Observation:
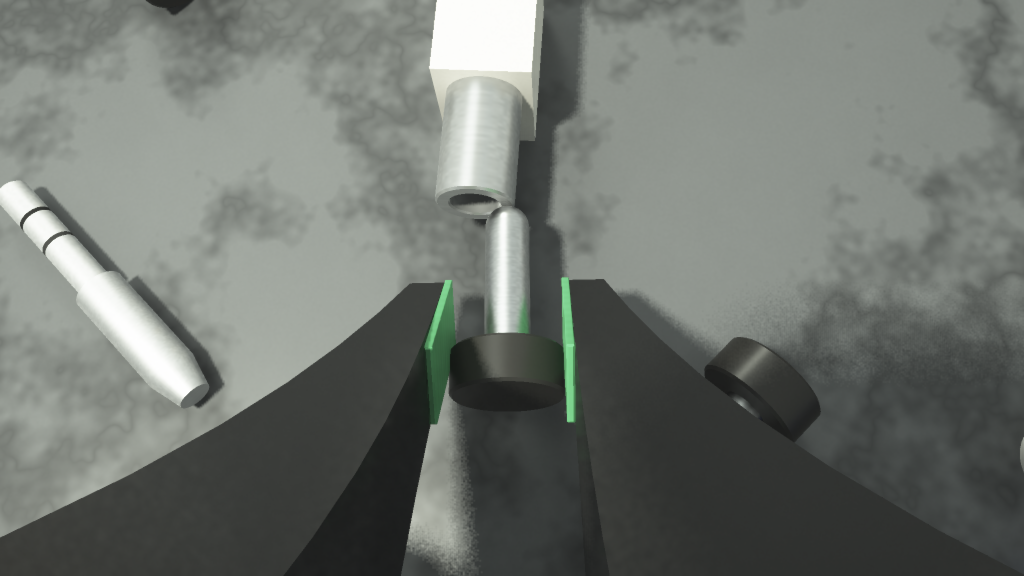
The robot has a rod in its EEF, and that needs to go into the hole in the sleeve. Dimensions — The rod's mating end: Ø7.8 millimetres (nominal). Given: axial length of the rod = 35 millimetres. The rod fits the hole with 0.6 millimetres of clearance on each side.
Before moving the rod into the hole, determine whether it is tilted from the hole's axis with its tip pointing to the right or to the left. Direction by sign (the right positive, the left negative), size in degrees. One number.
-4
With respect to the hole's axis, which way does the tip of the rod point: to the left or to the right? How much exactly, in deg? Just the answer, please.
4 deg left
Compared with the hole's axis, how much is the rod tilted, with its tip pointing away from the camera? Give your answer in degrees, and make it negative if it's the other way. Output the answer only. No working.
5
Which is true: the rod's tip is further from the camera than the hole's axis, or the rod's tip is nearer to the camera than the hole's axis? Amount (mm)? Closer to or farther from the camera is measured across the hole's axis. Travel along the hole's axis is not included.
0.0 mm
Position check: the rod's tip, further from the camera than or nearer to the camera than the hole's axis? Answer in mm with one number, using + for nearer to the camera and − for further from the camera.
0.0
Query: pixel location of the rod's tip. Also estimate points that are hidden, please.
(507, 208)
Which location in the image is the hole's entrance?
(474, 204)
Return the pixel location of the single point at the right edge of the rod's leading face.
(517, 208)
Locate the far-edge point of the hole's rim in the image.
(474, 214)
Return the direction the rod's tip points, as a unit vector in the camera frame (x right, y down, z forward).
[0.00, -0.92, 0.39]
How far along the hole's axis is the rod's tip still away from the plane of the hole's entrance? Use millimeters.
0.2 mm
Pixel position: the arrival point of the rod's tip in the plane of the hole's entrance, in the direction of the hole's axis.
(507, 207)
